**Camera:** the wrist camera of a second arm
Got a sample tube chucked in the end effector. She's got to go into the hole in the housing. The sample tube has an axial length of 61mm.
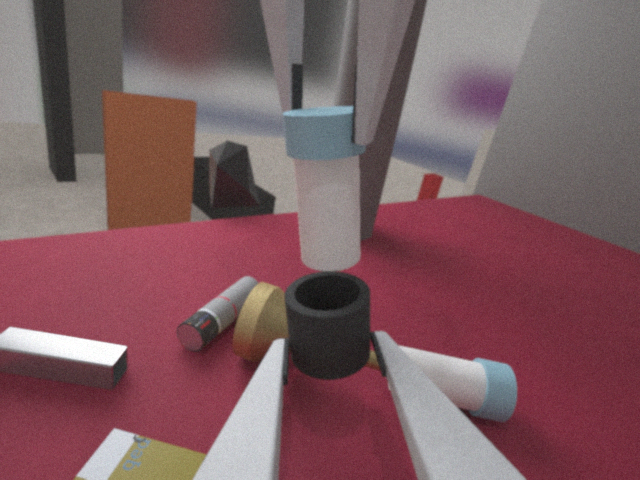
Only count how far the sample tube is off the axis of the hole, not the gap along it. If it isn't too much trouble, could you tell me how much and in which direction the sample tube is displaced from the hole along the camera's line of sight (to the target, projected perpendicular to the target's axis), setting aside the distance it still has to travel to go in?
12.4 mm away from the camera

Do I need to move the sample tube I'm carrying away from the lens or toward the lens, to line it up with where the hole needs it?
I need to move it toward the lens.

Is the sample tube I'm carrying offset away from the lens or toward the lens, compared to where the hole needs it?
It's offset away from the lens.

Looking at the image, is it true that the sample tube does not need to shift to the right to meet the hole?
Yes

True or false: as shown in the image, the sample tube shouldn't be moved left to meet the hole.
False
